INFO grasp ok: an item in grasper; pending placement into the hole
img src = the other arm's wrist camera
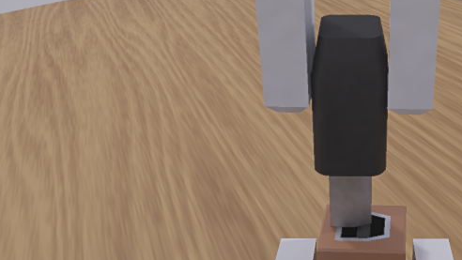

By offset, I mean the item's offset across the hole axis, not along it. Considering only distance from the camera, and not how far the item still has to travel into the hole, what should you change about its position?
Move it closer to the camera
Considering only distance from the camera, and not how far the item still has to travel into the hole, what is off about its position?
It is too far from the camera
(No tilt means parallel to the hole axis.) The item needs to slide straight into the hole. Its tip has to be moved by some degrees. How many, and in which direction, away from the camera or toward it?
3 degrees, toward the camera.
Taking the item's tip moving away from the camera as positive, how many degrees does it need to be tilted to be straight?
-3°
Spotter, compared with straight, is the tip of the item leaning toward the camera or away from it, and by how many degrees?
Away from the camera, 3°
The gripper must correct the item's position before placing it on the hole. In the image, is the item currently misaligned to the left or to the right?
To the left
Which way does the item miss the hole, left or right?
left
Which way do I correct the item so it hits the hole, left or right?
right
